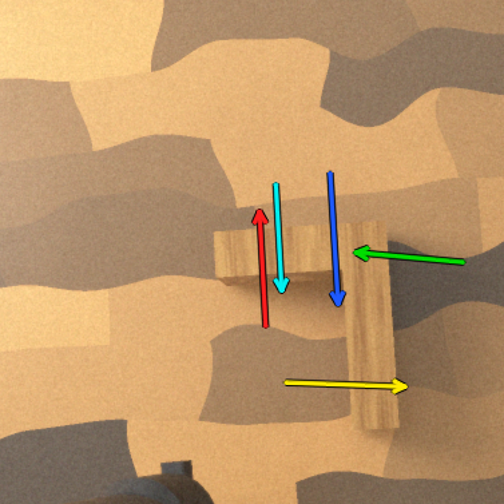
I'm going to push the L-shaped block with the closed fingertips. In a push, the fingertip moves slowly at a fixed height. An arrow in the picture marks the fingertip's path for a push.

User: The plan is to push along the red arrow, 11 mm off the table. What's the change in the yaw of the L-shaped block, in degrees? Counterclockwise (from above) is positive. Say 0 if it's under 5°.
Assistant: -35
